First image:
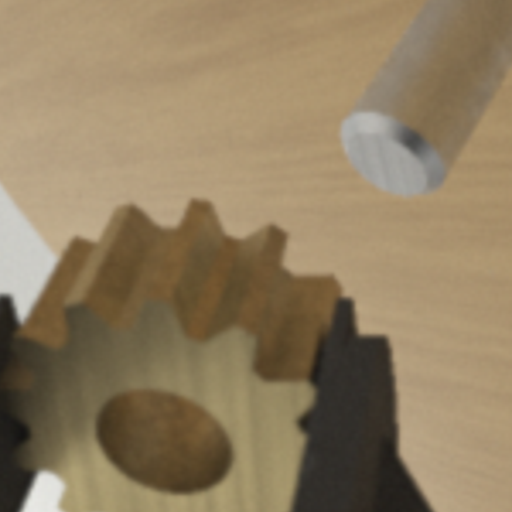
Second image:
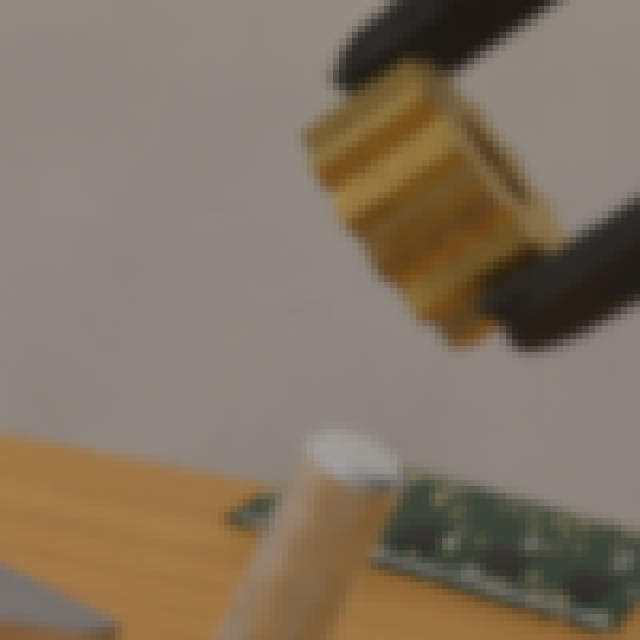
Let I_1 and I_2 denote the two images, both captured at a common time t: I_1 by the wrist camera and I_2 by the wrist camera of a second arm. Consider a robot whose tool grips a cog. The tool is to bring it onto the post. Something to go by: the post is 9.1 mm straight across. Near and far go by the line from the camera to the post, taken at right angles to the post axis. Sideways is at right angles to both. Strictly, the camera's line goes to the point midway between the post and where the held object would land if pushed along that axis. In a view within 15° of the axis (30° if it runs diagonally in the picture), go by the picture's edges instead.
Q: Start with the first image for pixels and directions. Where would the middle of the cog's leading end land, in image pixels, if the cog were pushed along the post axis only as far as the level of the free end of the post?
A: (321, 153)
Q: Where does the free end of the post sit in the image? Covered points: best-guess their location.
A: (385, 164)
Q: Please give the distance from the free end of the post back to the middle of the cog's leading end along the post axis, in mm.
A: 18.5 mm
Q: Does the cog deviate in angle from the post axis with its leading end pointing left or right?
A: Left
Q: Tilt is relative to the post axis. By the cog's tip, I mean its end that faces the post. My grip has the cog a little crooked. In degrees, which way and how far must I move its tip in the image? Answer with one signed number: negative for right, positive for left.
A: -9°
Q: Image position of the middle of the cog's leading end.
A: (201, 336)
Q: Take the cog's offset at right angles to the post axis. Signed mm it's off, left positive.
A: 4.7 mm
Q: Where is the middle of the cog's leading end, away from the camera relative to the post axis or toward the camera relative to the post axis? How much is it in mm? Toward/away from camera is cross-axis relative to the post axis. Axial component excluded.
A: Away, 4.0 mm
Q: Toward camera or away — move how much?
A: 4.0 mm toward the camera.
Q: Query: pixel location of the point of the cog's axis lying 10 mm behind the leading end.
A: (168, 429)
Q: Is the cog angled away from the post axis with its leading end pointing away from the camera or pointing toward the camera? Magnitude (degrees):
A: Away, 29°
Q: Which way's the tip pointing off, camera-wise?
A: Away from the camera.
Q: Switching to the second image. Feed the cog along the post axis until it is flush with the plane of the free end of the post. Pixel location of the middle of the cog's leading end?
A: (303, 415)
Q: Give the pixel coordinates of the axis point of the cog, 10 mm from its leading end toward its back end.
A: (481, 171)
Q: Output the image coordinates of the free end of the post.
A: (360, 452)
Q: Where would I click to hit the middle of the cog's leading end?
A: (384, 237)
